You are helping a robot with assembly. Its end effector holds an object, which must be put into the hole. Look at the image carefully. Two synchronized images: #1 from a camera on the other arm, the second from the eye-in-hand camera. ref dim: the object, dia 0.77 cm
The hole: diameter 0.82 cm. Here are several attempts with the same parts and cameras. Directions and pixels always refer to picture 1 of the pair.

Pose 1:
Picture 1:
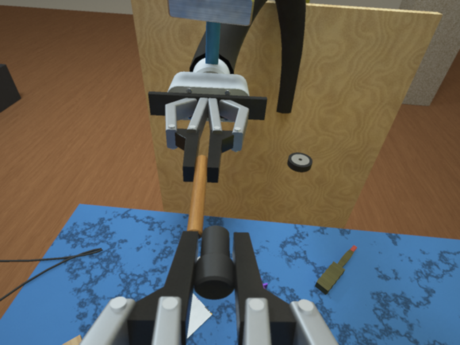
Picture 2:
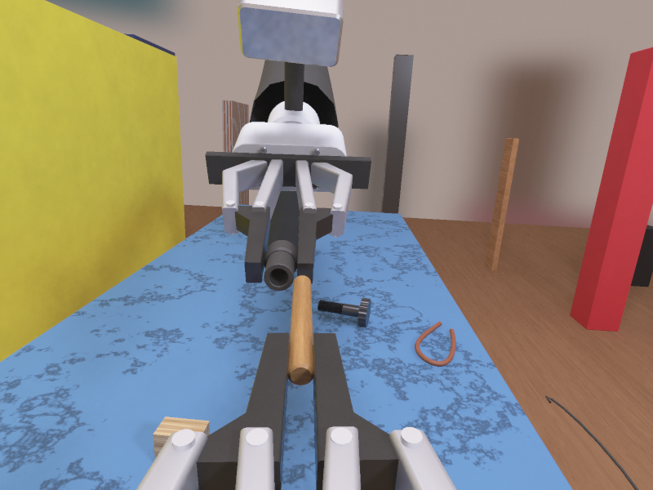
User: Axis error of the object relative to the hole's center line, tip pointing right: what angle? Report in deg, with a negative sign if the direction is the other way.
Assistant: 0
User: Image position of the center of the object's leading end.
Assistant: (194, 236)
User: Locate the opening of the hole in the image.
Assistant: (215, 234)
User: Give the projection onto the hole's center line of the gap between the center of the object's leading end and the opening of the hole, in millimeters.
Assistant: 0.4 mm

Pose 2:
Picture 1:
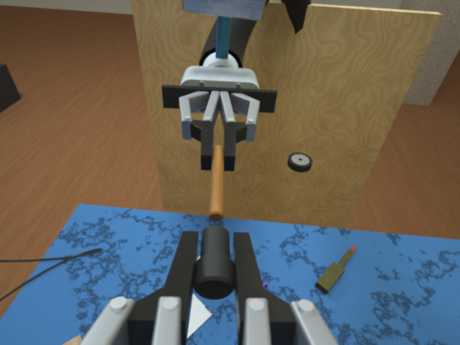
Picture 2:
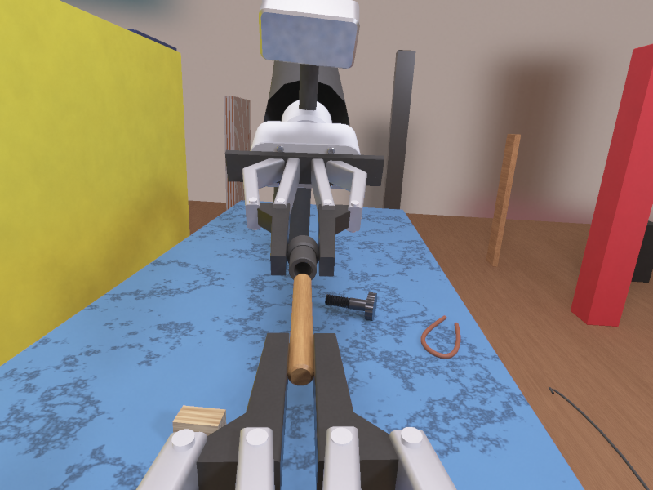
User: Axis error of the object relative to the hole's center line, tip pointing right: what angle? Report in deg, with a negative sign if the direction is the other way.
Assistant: 0
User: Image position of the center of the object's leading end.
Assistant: (216, 217)
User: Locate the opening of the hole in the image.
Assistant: (215, 234)
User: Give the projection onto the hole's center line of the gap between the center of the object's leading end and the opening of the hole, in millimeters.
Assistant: 11.0 mm
